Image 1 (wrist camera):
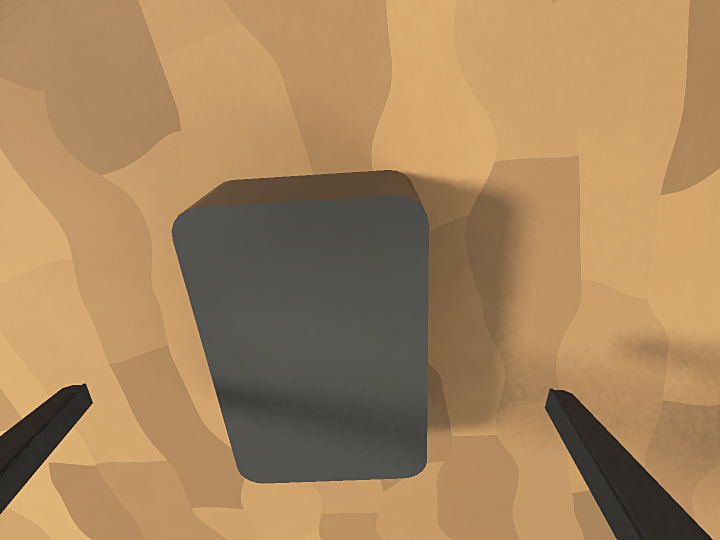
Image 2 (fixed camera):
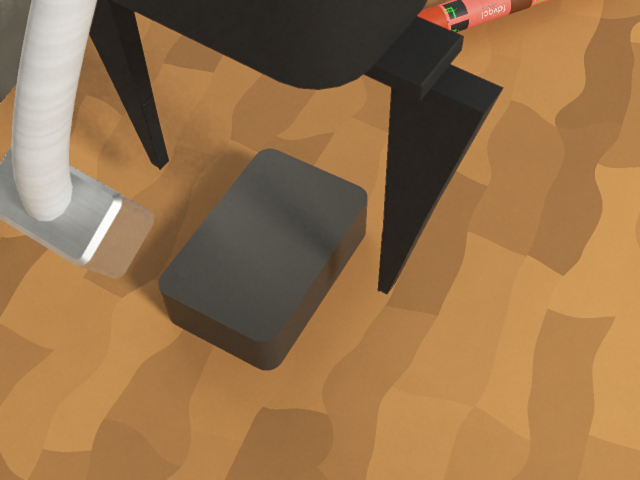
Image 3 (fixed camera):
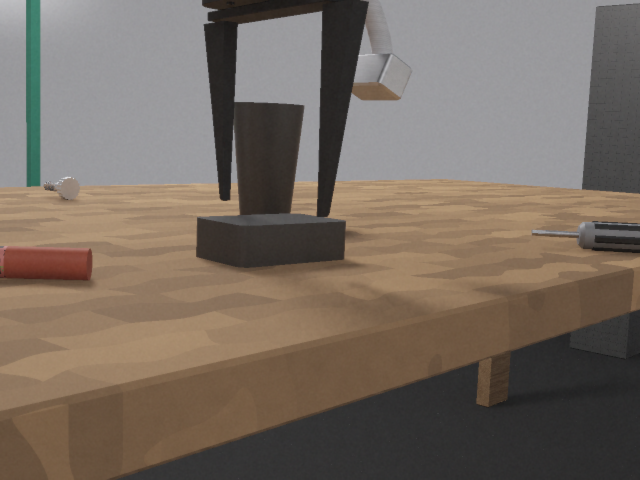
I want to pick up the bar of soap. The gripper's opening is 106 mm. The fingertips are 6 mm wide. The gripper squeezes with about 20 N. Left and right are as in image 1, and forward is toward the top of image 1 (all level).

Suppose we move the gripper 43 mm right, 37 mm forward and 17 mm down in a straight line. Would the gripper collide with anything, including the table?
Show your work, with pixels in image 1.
Path of the gripper's tip: (317, 395) to (506, 220)
Height above the table: 31 mm to 14 mm
After 34 mm, a finger hits the bar of soap at (187, 287).
Answer: Yes.
